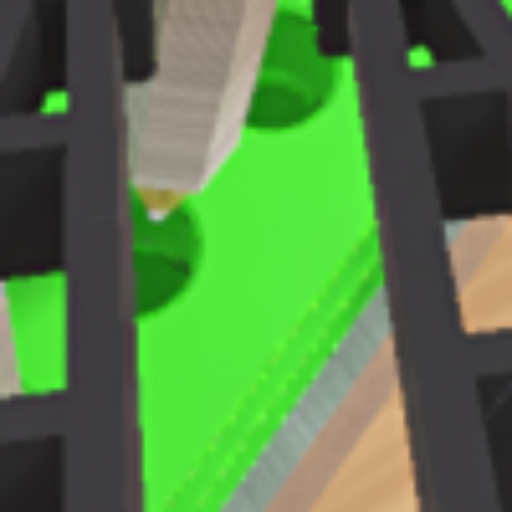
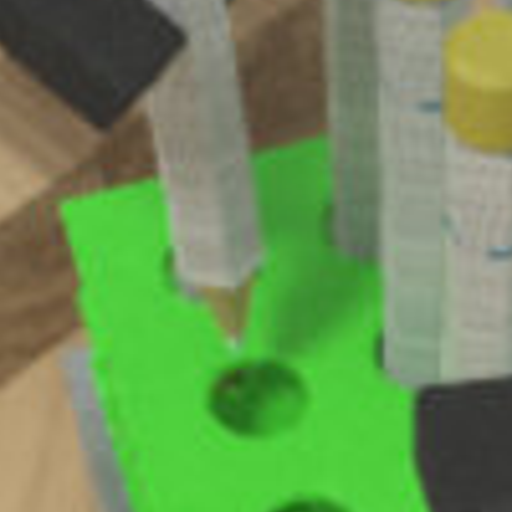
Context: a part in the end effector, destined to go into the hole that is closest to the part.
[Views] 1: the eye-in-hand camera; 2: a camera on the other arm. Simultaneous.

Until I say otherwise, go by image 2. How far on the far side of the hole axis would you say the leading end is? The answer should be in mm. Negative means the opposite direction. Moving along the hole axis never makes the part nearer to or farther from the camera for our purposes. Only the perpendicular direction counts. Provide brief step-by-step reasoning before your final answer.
Image 2: leading end at [238, 350], hole at [259, 392]
Image 1: leading end at [156, 214], hole at [128, 247]
Let g be the gap along the axis, d the offset away from image 2's camera, and s the offset to the right in image 2
s ≈ -1.9 mm
In image 2 it looks 4.7 mm out along the axis: 0.58 g + 0.81 d + 0.01 s = 4.7
In image 1 it looks 2.4 mm out along the axis: 0.29 g - 0.6 d + 0.75 s = 2.4
Solving: g = 10.2 mm, d = -1.5 mm
Answer: -1.5

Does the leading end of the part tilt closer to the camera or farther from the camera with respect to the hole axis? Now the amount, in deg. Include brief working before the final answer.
If it were straight, the part would be seen about 37° from end-on
It's seen about 34° from end-on
Its top leans 37 - 34 = 3° closer to the camera, so its leading end points farther from the camera
Answer: 3° farther

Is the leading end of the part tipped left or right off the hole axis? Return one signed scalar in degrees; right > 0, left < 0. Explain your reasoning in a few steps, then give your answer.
Leading end at [238, 350]
50 mm back along its center line: [183, 47]
If it were straight, that would be at [204, 23]
The difference has a component of 22.9 px left
At about 11.01 px/mm, that's 22.9 / 11.01 = 2.1 mm
Its top leans asin(2.1 / 50) = 2° that way, so its leading end points right
Answer: 2
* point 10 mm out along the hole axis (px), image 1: [127, 209]
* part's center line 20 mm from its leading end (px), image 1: [175, 126]
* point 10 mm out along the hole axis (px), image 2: [254, 338]
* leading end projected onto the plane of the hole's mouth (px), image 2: [243, 404]
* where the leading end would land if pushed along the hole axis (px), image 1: [156, 252]
